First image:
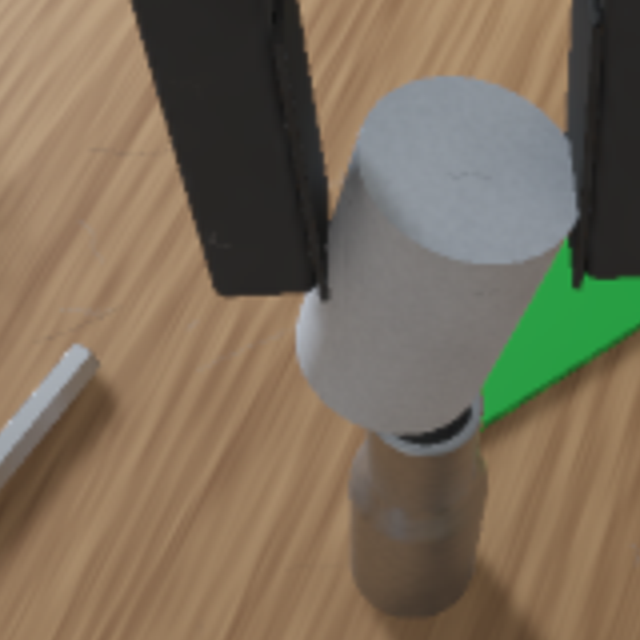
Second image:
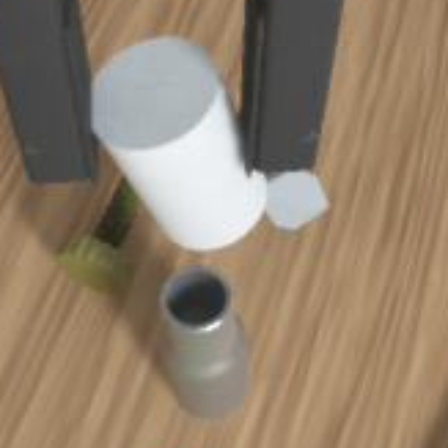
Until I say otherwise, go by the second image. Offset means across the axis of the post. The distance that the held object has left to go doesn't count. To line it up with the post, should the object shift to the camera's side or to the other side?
the camera's side
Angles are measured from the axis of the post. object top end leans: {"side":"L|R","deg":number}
{"side":"L","deg":12}
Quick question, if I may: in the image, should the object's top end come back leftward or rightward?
It should come back 12° rightward.
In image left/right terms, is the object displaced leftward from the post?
No
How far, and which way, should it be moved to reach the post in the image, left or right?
5 mm left
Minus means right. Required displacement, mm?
5 mm
